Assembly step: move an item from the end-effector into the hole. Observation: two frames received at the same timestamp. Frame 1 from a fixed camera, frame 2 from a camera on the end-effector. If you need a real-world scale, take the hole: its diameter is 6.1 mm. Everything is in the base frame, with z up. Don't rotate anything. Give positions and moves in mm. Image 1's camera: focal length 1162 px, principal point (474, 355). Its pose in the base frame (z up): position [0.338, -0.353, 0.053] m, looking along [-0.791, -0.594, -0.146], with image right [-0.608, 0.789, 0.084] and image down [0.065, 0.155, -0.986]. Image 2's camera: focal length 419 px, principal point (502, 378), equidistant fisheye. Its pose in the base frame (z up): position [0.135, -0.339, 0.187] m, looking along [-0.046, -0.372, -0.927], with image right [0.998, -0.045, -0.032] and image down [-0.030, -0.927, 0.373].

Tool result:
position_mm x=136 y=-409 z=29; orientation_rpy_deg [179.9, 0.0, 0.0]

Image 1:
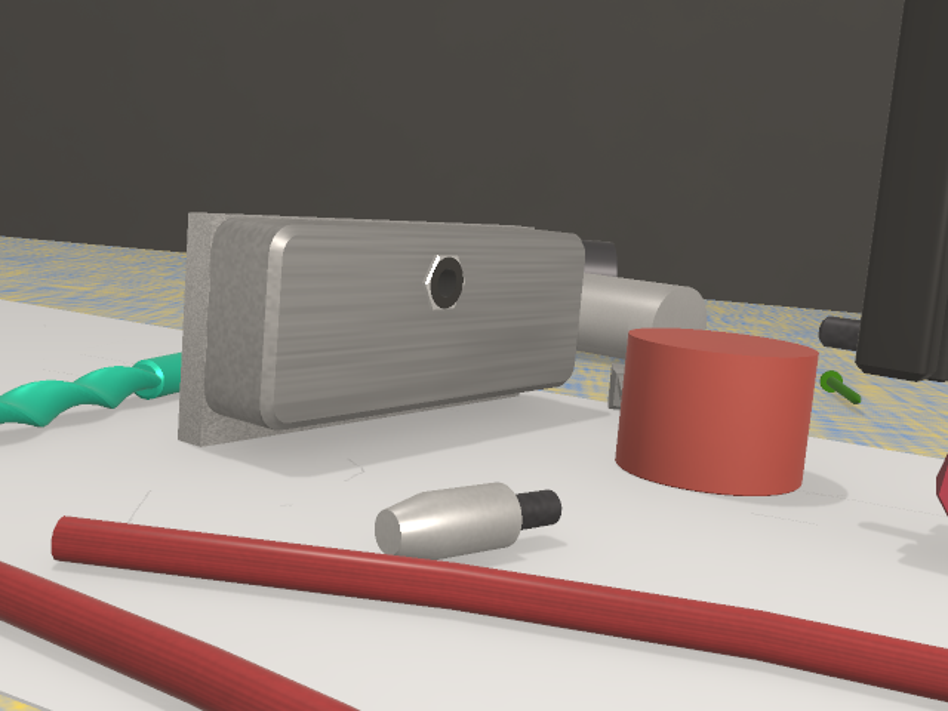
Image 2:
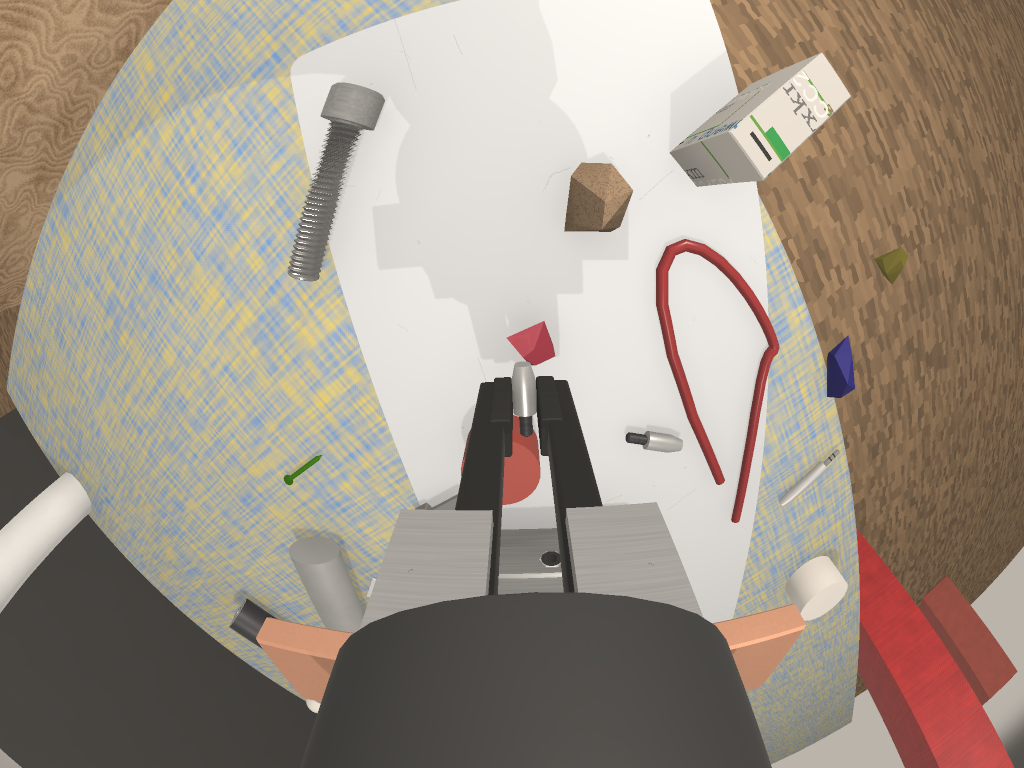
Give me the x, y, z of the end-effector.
x=136 y=-409 z=29
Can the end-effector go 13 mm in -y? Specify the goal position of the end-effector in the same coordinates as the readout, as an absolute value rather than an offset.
x=136 y=-422 z=29
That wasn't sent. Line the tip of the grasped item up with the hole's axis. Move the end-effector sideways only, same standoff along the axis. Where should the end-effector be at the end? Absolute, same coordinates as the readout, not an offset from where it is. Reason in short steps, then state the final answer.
Now at x=136 y=-409 z=29
Move by x=12 y=0 z=0
x: 136 + 12 = 148
y: -409 + 0 = -409
z: 29 + 0 = 29
=> x=148 y=-409 z=29
